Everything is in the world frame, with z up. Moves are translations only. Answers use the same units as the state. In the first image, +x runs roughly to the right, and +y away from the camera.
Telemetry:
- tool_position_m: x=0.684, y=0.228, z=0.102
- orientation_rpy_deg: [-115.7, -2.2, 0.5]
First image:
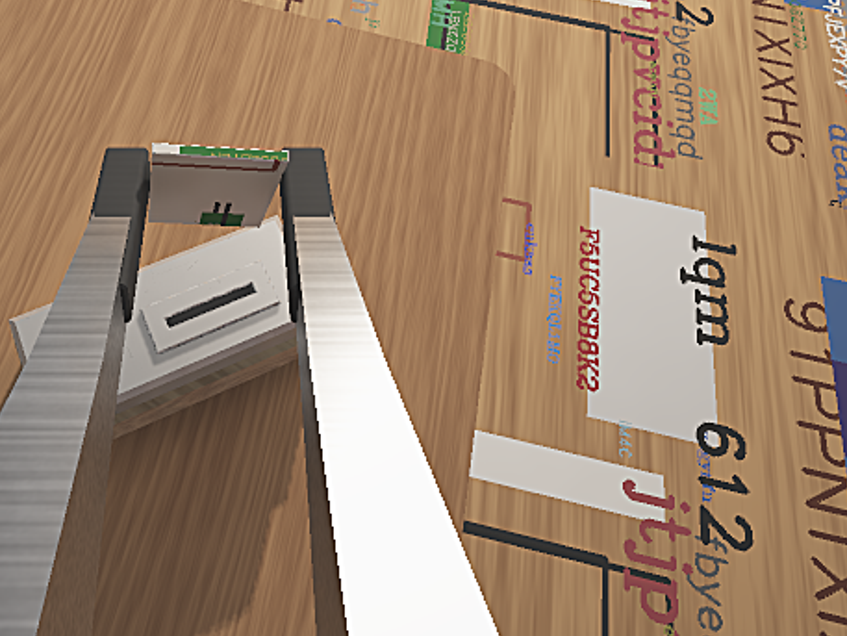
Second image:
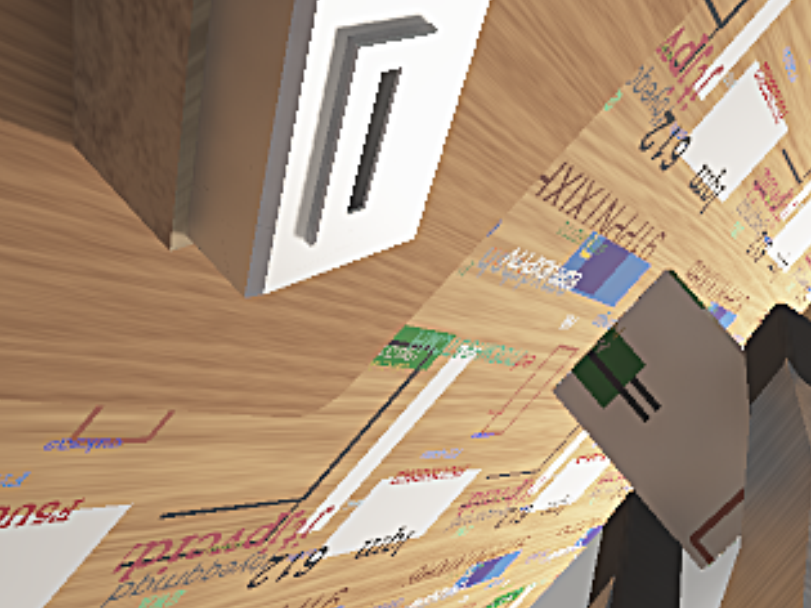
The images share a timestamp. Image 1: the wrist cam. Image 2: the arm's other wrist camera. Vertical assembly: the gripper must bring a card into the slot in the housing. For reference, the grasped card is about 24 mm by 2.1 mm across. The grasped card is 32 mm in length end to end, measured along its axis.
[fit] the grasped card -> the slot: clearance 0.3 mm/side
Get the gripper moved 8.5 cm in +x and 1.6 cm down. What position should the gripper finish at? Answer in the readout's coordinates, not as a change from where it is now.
x=0.769, y=0.228, z=0.086
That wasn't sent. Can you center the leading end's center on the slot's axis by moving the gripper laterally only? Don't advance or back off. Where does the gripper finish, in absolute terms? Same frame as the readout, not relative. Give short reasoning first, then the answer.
Now at x=0.684, y=0.228, z=0.102
Move by x=0.002, y=-0.007, z=0.000
x: 0.684 + 0.002 = 0.686
y: 0.228 - 0.007 = 0.221
z: 0.102 + 0.000 = 0.102
Answer: x=0.686, y=0.221, z=0.102
